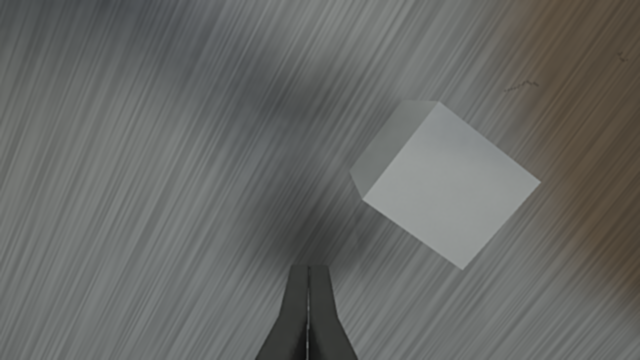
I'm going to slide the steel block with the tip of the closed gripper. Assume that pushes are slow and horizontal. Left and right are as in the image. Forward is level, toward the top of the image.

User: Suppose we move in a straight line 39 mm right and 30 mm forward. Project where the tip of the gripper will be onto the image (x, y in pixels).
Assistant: (437, 201)

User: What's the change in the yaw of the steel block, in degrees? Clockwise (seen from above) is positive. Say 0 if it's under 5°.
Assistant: -35
